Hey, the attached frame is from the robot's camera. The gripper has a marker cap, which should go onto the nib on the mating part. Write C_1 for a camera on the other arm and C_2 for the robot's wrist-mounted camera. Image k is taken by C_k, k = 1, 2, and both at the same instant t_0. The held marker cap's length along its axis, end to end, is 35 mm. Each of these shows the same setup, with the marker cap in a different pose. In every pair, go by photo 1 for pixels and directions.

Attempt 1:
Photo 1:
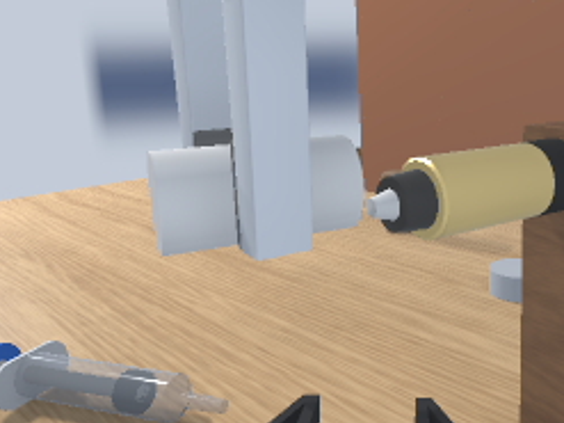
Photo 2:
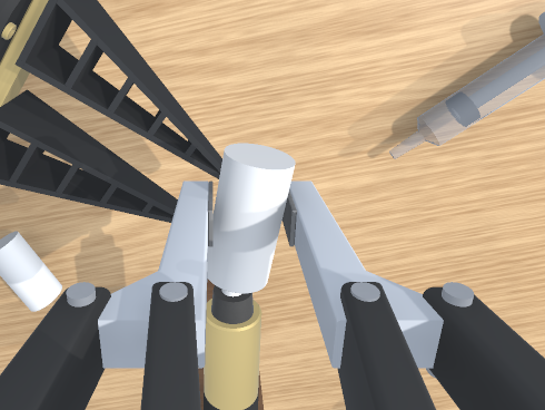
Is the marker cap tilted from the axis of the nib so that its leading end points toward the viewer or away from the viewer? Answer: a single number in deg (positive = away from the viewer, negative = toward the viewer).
-9

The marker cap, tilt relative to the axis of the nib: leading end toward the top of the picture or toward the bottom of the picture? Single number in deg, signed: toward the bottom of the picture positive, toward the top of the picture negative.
2
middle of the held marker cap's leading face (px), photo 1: (347, 181)
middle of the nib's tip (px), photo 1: (370, 208)
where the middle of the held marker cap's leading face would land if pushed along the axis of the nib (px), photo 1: (368, 178)

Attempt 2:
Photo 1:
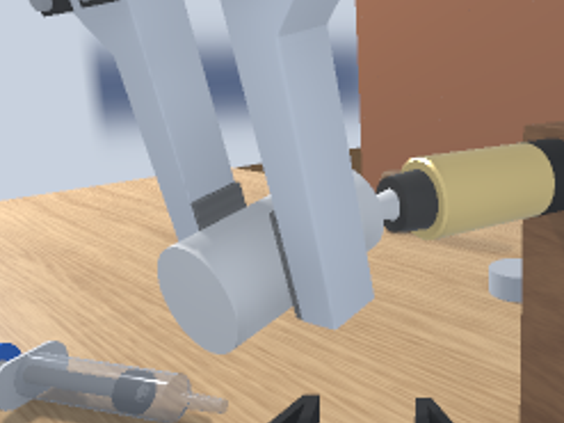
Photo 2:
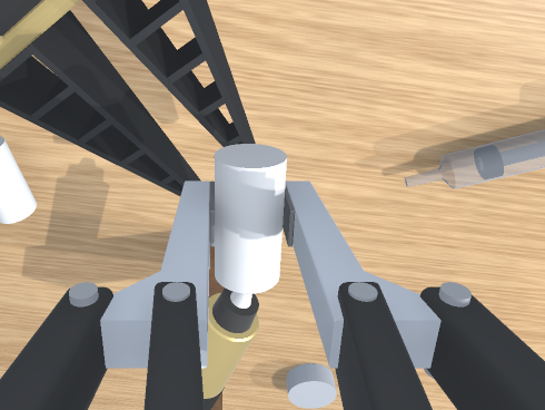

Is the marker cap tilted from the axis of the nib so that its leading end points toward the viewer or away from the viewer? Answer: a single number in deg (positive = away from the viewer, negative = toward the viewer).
15

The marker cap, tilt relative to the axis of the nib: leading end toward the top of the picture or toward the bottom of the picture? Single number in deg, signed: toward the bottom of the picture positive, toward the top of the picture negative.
-16
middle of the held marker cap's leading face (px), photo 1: (346, 208)
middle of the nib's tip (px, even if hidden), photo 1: (370, 208)
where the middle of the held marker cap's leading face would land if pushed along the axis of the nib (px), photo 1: (377, 202)

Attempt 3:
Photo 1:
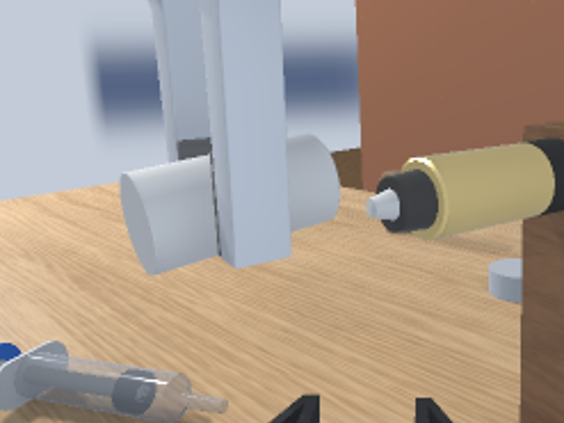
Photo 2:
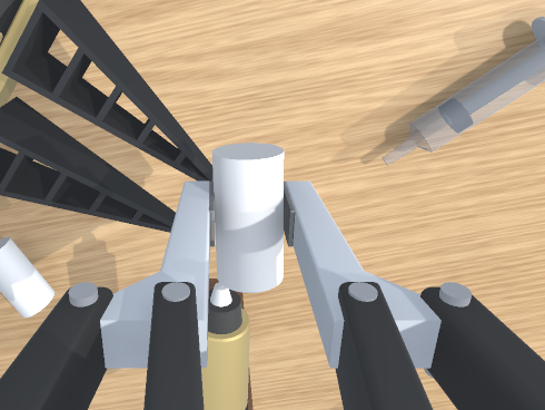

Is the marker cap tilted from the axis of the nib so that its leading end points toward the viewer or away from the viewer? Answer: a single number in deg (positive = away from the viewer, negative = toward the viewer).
1

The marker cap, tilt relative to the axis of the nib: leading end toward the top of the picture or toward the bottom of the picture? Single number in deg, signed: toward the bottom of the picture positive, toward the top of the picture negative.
-6
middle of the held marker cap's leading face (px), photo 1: (316, 177)
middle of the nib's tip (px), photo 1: (370, 208)
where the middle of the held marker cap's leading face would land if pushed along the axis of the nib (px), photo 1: (349, 172)
